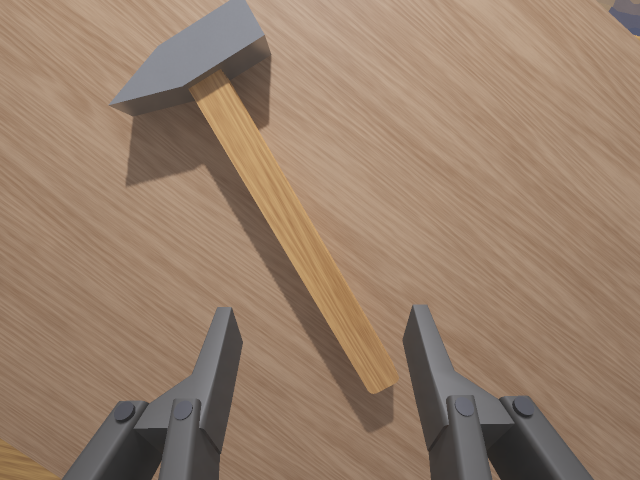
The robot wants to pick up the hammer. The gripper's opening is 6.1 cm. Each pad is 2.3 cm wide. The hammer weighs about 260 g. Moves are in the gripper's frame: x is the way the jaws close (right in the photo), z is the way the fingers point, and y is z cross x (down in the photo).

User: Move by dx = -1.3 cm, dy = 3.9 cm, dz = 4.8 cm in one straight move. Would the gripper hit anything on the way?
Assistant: Yes.

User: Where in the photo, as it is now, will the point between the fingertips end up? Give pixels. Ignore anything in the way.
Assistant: [297, 289]

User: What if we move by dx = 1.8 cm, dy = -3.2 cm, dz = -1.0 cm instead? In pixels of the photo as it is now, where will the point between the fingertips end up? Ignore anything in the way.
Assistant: [387, 289]

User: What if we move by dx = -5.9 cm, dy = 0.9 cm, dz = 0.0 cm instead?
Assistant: [166, 340]

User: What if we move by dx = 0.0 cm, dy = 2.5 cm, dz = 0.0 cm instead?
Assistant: [322, 359]

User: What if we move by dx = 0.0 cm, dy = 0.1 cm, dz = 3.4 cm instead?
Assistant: [321, 260]

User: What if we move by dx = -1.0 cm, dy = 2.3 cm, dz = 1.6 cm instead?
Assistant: [300, 323]

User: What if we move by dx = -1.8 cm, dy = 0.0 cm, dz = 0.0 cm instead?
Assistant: [272, 325]

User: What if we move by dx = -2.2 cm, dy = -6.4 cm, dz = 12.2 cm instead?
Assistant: [275, 48]

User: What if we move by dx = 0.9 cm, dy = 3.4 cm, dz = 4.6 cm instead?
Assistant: [339, 287]
